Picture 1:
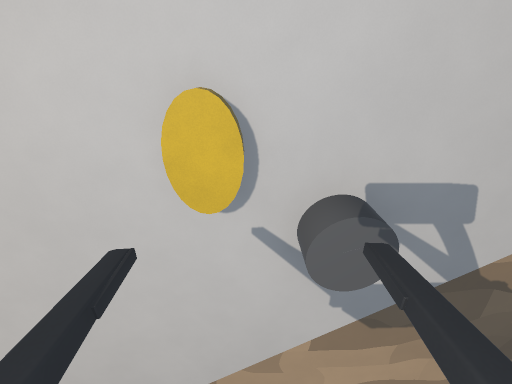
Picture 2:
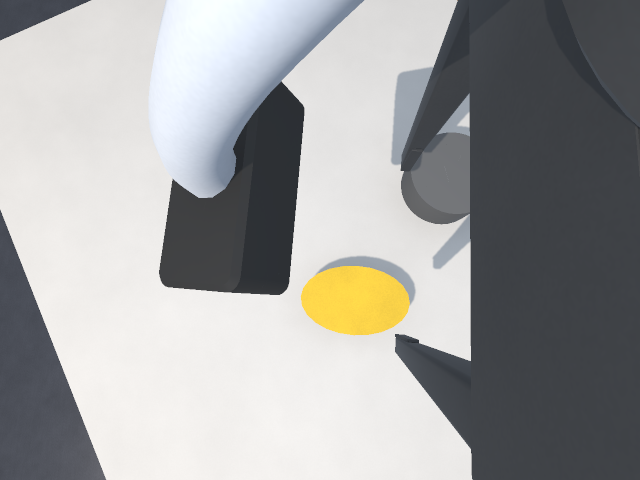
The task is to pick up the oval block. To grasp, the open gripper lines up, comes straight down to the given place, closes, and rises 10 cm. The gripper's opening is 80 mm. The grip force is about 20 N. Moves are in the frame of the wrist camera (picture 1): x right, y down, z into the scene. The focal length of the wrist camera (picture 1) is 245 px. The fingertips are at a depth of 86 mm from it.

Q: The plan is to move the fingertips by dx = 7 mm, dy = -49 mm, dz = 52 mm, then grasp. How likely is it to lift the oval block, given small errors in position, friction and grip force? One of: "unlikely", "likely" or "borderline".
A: unlikely

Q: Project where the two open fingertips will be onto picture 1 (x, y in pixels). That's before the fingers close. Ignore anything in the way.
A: (193, 142) and (335, 140)

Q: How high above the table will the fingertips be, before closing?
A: 4 mm

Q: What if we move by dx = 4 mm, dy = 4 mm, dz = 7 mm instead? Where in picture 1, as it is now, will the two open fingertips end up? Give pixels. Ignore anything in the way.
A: (154, 258) and (364, 253)
